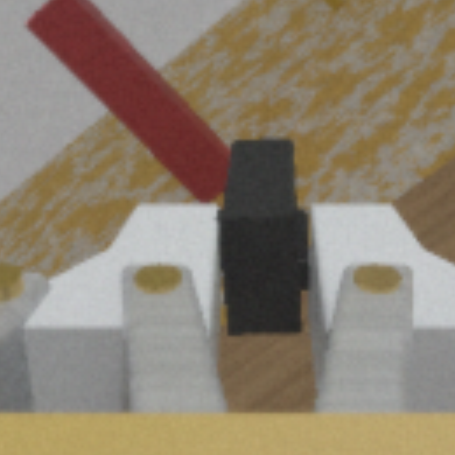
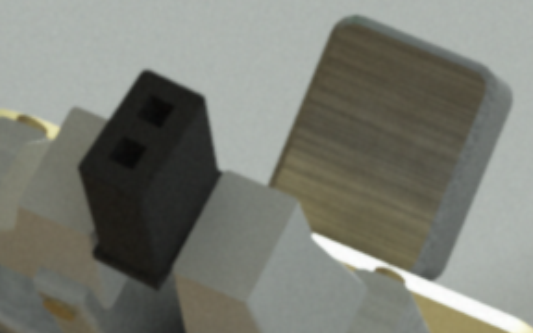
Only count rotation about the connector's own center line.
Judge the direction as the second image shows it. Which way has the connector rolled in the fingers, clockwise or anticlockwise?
clockwise
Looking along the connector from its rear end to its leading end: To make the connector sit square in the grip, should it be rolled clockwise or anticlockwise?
clockwise
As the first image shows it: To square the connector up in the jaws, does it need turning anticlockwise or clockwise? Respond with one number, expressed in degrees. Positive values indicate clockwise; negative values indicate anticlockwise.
4
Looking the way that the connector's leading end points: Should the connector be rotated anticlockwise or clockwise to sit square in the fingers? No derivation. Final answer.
clockwise
